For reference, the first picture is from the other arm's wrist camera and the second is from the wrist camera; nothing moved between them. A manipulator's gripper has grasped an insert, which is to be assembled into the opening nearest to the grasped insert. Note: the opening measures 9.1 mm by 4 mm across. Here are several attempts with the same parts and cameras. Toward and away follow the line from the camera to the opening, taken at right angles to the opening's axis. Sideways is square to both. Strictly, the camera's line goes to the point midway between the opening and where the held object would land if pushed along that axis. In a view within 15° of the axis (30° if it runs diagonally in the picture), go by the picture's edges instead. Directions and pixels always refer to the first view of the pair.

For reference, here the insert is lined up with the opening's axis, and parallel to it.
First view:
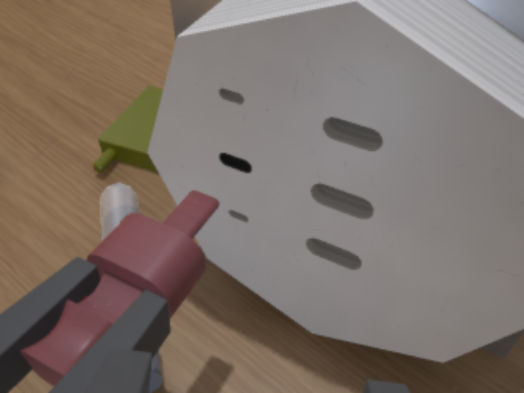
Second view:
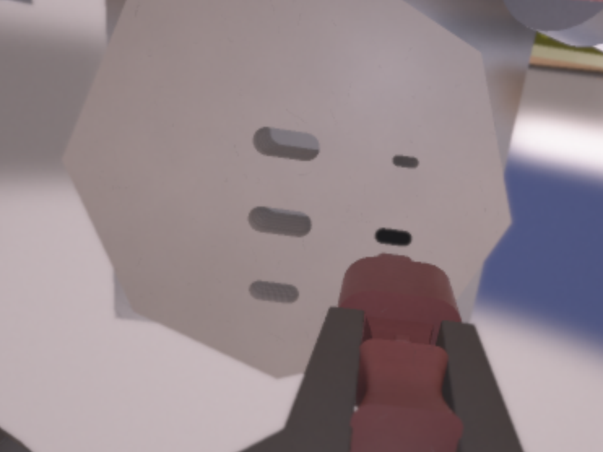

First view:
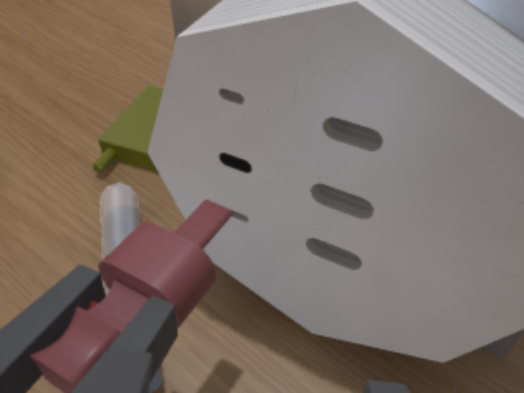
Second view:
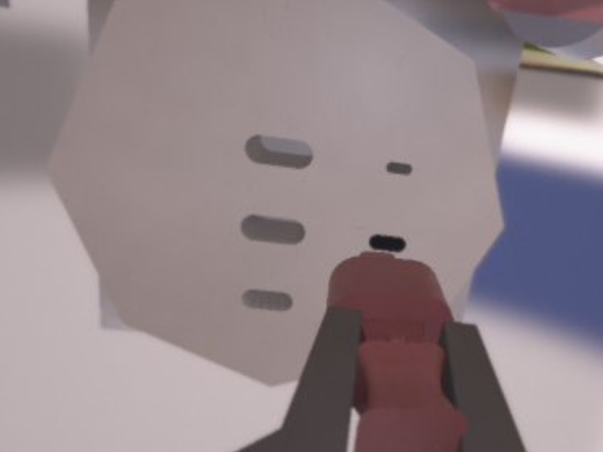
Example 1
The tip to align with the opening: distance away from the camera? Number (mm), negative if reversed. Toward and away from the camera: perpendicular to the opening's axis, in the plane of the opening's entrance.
-0.1
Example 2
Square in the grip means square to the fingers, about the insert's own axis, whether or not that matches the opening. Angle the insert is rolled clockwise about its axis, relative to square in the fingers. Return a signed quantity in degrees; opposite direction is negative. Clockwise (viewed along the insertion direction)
-1
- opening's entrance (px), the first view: (235, 162)
